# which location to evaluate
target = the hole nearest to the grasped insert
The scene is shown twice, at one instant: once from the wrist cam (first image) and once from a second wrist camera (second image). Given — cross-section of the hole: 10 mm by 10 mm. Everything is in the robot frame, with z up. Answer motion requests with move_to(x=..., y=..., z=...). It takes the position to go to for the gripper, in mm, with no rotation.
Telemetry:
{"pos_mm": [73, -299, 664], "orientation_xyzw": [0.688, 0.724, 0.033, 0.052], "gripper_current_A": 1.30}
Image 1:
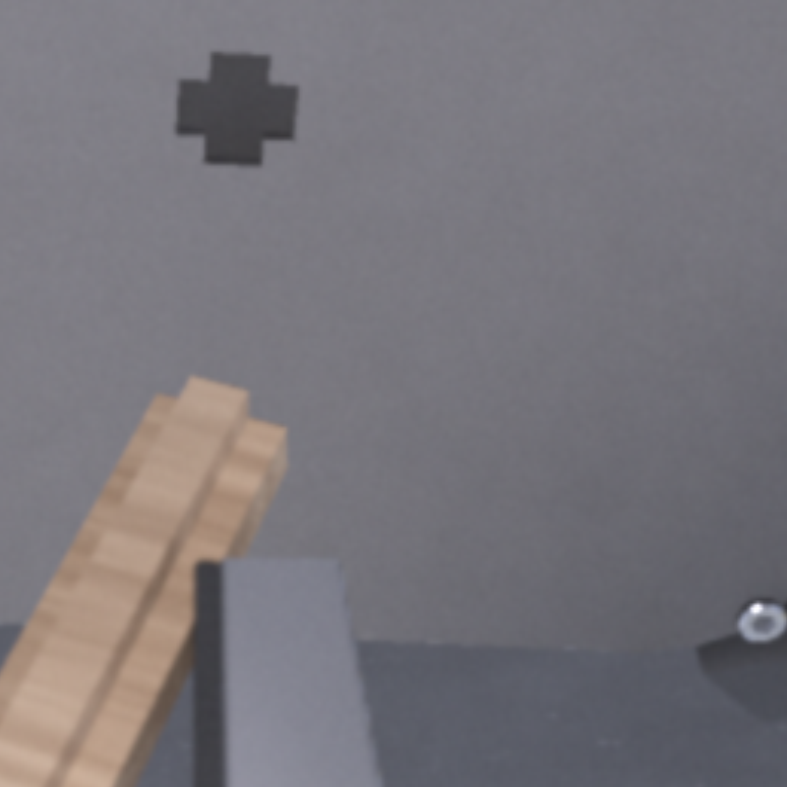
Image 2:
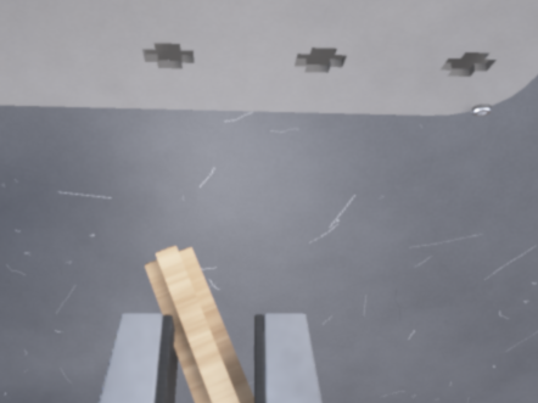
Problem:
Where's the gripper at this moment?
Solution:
[73, -299, 664]
